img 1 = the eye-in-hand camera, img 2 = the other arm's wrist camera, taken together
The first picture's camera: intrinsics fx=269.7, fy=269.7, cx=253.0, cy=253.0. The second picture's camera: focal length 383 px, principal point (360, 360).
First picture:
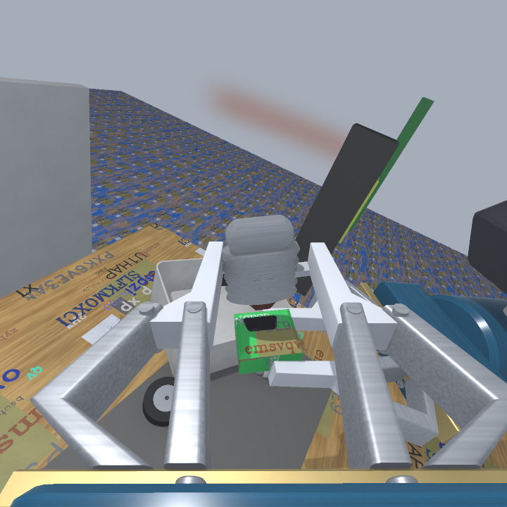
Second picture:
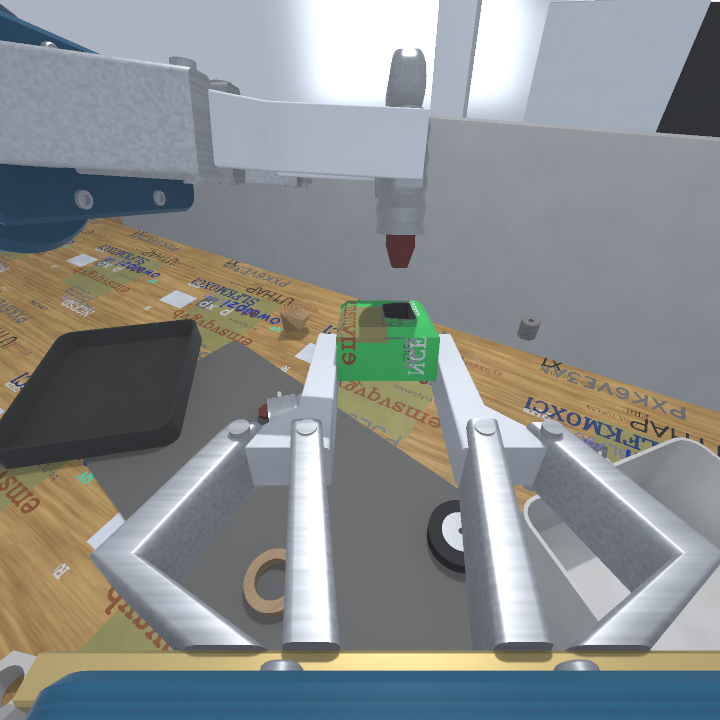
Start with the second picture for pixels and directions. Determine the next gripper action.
Swing the held part's back end 4° toward the viewer, pivoting on its leading end. Then guide it straight in.
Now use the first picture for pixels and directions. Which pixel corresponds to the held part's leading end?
(262, 306)
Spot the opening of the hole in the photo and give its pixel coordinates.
(261, 323)
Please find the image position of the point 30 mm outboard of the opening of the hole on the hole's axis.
(263, 283)
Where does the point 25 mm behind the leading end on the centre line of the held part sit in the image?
(260, 270)
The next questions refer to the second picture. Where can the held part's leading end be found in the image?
(398, 266)
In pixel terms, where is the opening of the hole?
(397, 310)
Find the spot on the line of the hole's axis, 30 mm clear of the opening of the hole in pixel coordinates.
(402, 211)
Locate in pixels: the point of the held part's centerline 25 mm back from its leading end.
(401, 177)
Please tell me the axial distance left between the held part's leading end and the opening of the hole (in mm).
14.1 mm
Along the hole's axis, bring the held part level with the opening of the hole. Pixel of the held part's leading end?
(396, 310)
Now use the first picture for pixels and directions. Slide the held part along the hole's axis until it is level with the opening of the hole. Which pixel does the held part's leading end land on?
(261, 323)
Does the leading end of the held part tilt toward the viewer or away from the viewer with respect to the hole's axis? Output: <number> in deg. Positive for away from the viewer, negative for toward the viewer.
1
